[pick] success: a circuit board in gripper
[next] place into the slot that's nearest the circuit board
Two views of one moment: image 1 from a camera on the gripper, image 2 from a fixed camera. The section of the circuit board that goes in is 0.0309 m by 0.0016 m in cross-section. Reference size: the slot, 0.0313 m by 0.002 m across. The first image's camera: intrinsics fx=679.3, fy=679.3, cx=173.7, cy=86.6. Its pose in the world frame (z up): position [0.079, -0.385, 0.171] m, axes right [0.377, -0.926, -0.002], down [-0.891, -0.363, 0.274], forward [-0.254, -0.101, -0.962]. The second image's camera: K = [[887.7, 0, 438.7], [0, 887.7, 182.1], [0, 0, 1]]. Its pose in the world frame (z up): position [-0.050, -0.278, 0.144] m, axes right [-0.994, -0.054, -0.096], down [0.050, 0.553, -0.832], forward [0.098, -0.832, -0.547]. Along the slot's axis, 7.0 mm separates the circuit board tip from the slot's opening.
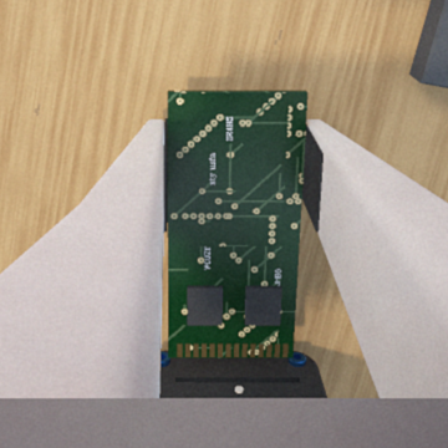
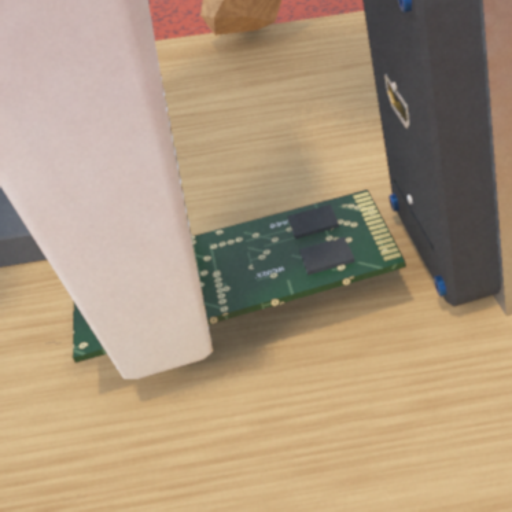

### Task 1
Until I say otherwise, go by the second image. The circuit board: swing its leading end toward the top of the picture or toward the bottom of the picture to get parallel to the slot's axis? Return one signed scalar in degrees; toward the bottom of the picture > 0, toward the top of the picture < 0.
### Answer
0

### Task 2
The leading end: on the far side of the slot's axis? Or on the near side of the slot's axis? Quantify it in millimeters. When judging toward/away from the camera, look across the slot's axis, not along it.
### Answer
1.7 mm to the near side

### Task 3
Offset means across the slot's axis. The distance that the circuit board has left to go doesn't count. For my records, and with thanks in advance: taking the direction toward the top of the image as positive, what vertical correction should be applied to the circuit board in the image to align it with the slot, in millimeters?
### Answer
+1.1 mm

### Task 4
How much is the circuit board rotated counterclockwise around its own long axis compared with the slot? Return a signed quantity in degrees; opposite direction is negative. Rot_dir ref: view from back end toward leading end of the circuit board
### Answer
0
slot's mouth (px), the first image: [237, 379]
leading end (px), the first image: [230, 356]
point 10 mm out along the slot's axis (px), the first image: [238, 345]
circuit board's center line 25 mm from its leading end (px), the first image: [232, 266]
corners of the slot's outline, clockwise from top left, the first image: [175, 376], [299, 376], [300, 382], [175, 382]
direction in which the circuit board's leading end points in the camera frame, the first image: [0.00, 0.96, 0.27]
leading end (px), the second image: [386, 225]
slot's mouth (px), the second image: [412, 213]
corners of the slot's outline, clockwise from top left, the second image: [392, 176], [433, 247], [434, 254], [393, 183]
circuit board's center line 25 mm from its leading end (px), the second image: [277, 255]
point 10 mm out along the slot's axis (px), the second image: [371, 224]
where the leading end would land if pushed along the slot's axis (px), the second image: [415, 217]
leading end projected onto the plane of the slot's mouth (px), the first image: [229, 379]
